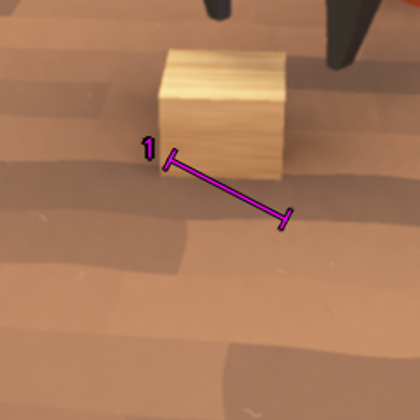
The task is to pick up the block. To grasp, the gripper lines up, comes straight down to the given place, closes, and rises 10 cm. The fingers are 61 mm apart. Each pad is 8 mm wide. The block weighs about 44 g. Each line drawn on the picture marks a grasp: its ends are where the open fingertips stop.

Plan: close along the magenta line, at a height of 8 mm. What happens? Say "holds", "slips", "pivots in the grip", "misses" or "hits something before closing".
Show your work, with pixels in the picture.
Open fingertips: [170, 159] and [285, 219]
Way in: a finger hits the block at [159, 98].
Answer: hits something before closing
